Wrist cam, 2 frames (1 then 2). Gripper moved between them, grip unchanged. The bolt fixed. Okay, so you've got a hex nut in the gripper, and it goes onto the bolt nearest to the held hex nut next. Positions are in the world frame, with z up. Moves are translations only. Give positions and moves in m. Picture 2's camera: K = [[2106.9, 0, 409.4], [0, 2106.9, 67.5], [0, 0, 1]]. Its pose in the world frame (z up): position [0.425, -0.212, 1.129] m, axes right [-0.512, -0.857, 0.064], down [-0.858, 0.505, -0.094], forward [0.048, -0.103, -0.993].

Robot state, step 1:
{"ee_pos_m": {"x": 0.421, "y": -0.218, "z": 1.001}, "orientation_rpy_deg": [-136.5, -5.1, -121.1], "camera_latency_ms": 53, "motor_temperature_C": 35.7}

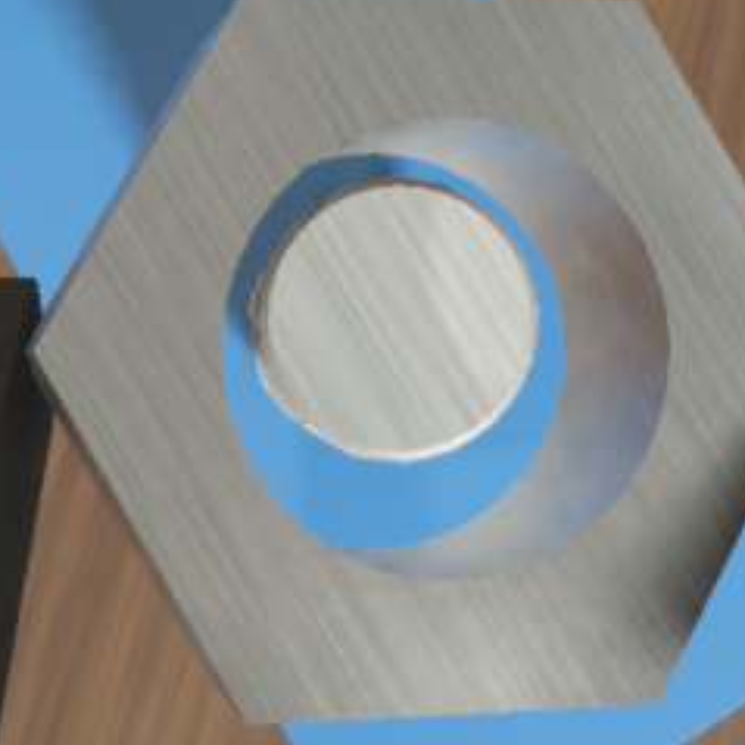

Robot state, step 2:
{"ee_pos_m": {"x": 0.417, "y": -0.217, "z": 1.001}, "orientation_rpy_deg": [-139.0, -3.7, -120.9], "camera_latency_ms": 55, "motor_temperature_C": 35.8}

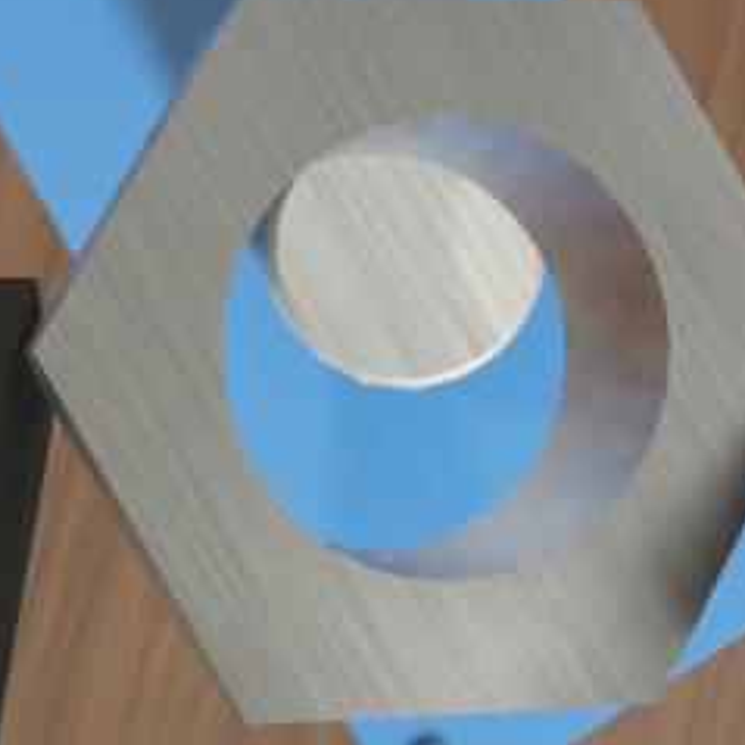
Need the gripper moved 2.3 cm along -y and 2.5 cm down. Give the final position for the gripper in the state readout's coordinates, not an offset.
{"x": 0.417, "y": -0.240, "z": 0.976}
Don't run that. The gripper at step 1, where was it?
{"x": 0.421, "y": -0.218, "z": 1.001}
